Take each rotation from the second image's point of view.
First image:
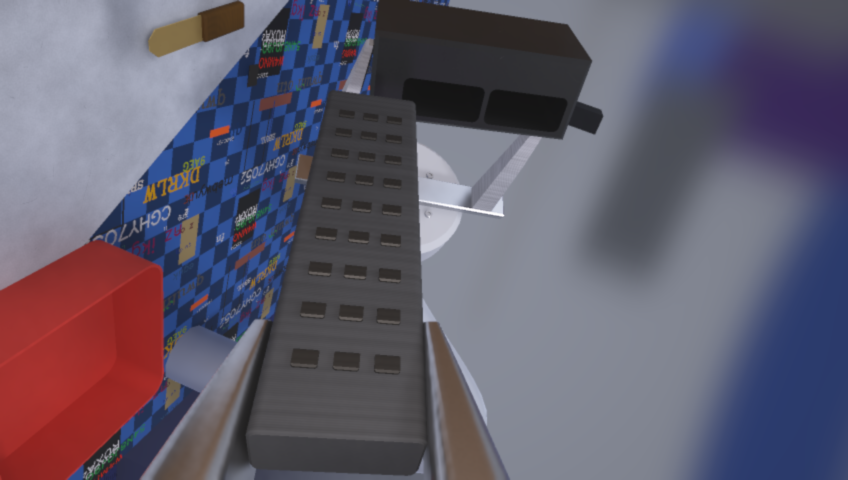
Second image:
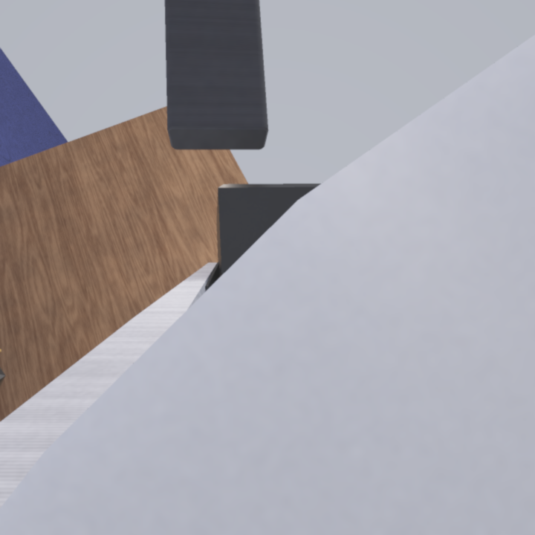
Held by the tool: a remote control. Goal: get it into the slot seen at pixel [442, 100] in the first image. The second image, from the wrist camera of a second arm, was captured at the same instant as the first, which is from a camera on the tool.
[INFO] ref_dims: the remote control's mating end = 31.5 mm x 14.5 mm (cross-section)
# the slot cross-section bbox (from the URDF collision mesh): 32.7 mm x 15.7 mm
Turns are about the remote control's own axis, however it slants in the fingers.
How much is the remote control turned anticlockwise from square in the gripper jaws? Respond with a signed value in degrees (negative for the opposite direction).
6
